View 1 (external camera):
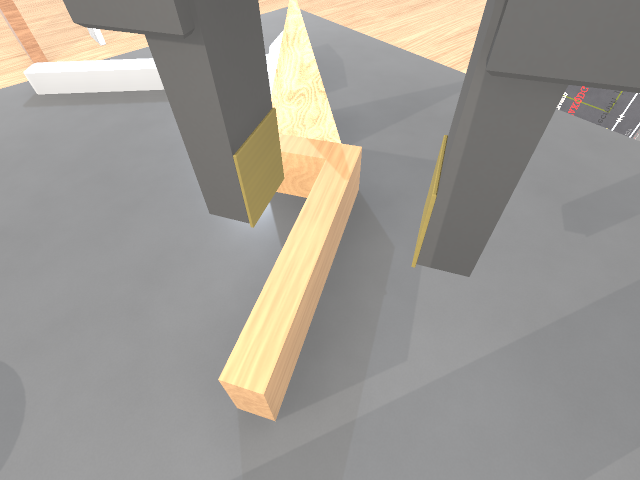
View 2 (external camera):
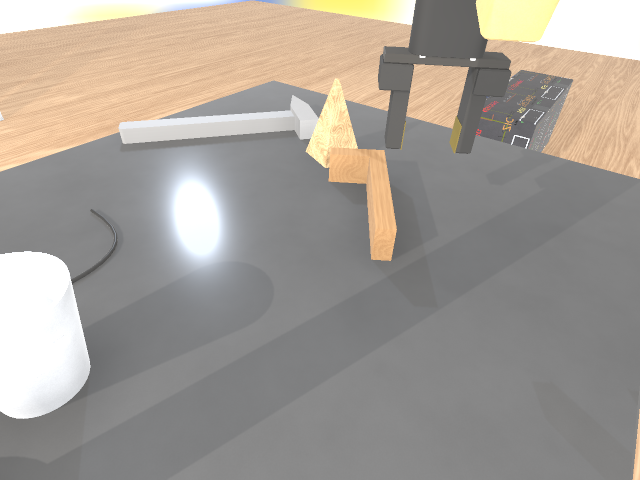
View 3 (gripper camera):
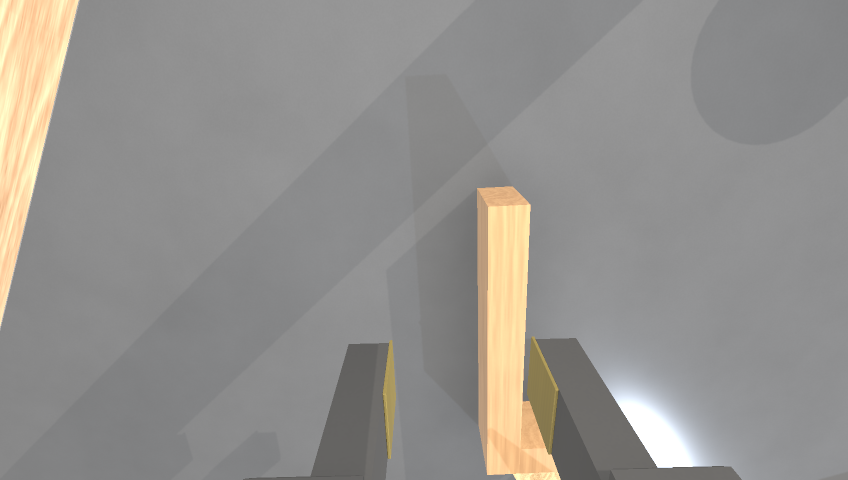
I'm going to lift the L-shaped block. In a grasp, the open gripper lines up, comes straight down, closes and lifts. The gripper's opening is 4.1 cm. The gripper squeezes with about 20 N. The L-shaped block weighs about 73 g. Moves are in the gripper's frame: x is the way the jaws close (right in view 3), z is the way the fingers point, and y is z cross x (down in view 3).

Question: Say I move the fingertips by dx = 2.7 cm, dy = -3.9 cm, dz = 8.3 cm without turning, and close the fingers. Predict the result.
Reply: It's held firmly, and lifts cleanly.

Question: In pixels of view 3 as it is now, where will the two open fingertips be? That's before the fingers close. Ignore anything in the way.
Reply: (459, 183) and (547, 180)

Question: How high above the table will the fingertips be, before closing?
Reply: 1.3 cm
